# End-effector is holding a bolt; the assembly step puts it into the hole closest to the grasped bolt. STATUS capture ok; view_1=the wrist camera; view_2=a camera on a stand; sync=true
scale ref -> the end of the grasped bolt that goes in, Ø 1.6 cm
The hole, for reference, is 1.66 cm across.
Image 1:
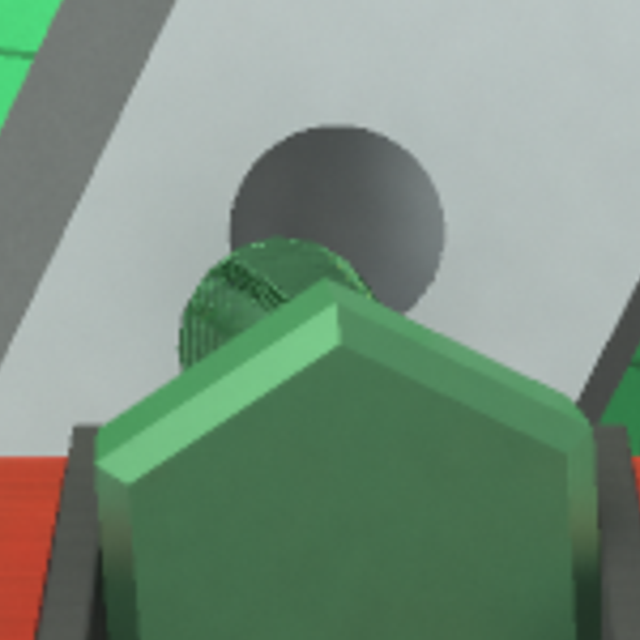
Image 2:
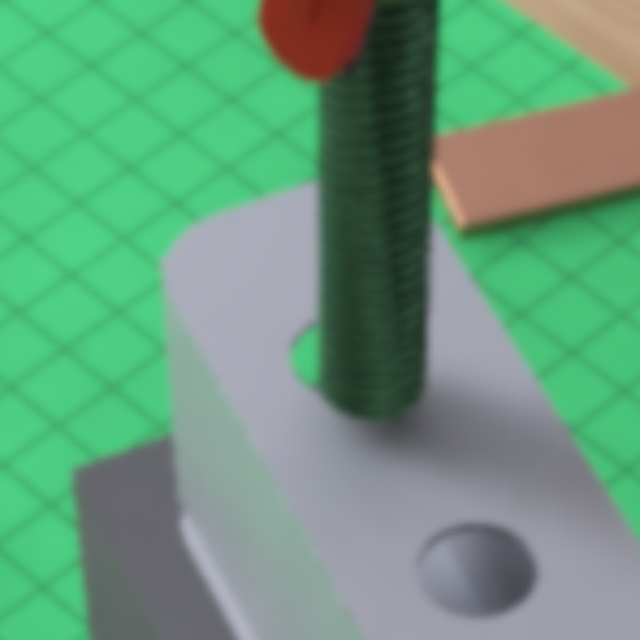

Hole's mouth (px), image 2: [347, 355]
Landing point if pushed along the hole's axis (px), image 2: [371, 398]

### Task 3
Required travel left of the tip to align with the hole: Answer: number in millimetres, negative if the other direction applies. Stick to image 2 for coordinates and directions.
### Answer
3.2

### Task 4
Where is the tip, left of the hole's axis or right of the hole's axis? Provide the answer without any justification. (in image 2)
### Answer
Right
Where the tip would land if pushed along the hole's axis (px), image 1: [283, 334]
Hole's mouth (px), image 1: [337, 233]
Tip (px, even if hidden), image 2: [371, 384]
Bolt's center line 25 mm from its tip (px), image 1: [296, 389]
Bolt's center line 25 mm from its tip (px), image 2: [374, 256]
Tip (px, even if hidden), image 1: [282, 340]

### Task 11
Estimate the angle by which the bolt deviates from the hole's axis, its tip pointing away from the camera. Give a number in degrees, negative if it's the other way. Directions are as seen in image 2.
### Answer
-3

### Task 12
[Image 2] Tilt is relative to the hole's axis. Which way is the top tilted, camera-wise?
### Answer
Away from the camera.
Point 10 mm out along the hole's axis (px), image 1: [336, 249]

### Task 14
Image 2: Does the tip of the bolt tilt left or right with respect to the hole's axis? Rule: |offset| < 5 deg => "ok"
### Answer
ok

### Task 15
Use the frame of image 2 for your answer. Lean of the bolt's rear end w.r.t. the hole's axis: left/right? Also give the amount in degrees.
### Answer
2 deg right

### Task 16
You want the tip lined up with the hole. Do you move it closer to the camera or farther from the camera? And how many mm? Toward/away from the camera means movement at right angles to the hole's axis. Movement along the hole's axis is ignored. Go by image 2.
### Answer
8.2 mm farther

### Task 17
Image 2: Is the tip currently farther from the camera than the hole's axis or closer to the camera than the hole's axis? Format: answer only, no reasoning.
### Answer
Closer
